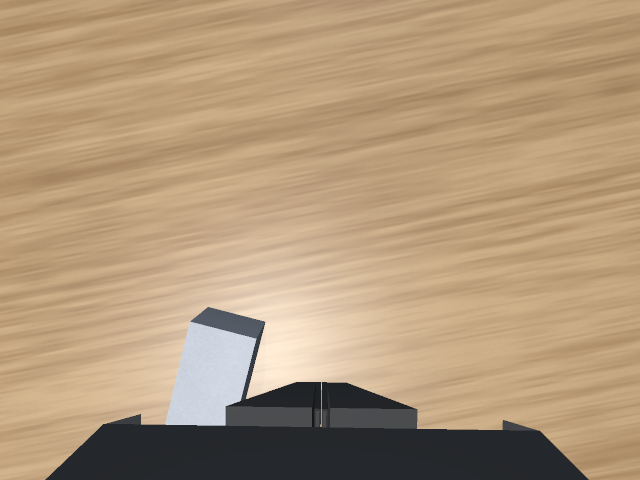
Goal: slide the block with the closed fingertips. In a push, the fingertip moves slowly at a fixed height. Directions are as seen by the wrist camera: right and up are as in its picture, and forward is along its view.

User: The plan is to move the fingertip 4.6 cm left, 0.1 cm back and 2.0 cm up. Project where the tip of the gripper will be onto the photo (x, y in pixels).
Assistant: [188, 347]

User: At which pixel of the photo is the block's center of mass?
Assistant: [216, 379]

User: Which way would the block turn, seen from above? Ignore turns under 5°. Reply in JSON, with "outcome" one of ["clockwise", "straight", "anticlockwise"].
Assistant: {"outcome": "anticlockwise"}

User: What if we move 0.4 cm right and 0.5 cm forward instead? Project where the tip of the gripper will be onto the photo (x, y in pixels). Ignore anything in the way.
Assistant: [331, 399]

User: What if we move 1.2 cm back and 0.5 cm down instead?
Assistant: [321, 436]

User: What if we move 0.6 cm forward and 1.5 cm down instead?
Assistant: [322, 441]
